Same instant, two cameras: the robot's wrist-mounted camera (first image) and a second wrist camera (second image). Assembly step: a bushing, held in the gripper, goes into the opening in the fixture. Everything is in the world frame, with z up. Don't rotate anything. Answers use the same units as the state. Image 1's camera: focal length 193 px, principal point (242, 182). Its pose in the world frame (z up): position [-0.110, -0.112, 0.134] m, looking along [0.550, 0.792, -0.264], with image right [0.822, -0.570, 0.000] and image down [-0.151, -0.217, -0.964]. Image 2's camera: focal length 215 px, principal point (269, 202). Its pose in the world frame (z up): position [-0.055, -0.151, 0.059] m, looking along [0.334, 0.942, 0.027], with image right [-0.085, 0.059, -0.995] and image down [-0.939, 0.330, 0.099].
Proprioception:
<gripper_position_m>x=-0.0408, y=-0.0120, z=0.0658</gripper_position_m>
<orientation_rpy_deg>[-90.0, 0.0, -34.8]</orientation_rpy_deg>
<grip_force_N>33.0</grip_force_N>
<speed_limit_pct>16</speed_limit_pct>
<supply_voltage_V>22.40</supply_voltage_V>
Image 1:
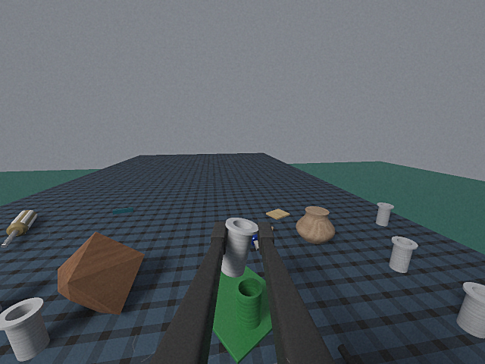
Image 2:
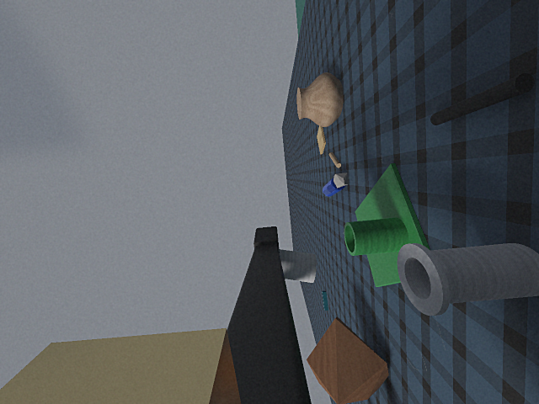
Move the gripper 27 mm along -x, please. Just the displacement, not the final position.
x=-0.0270, y=0.0000, z=0.0000
